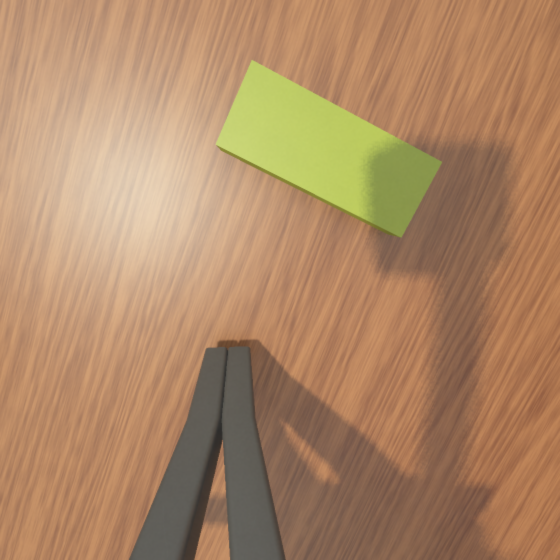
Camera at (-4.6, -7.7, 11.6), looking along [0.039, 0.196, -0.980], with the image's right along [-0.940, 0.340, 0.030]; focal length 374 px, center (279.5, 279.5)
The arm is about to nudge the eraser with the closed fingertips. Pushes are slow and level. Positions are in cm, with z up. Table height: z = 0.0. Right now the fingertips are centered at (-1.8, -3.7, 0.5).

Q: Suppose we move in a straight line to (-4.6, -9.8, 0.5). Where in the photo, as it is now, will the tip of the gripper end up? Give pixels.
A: (240, 132)

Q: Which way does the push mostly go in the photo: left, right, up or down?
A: up

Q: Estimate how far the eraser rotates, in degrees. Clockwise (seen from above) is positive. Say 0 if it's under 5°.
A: 22
